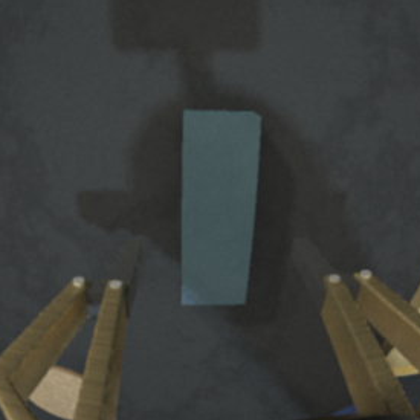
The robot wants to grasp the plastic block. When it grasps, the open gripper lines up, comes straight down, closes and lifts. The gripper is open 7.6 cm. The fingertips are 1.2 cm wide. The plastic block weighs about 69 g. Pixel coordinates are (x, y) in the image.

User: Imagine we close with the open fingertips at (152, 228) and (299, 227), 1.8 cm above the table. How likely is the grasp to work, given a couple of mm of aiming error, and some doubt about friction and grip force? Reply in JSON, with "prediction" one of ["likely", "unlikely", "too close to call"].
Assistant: {"prediction": "too close to call"}
